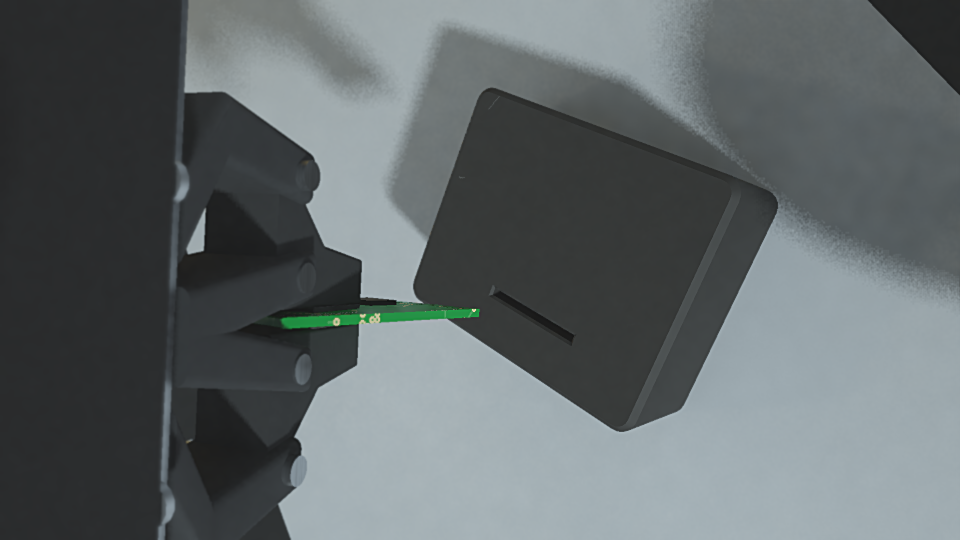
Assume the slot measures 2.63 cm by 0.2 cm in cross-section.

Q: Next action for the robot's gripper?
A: Roll the held PCB 22° clockwise, as seen from its tail end. Move the held PCB 2.6 mm toward the bottom of the picture and 2.0 mm toward the viewer. Then slide it straight in.

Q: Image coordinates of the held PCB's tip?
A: (431,307)

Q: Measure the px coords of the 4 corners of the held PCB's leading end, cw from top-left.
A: (388,299), (480,308), (479,316), (388,306)

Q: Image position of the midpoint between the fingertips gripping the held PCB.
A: (329,310)

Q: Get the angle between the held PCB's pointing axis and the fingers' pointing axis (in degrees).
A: 21

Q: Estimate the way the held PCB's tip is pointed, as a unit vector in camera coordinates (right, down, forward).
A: [0.61, 0.02, 0.79]

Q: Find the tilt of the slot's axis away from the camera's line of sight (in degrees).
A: 33

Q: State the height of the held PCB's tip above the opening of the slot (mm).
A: 34.9

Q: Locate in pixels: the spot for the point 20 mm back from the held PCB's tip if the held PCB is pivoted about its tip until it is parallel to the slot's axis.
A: (361,310)

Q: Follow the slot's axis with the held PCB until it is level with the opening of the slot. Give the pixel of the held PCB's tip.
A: (523,304)

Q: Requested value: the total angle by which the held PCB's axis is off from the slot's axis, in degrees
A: 0
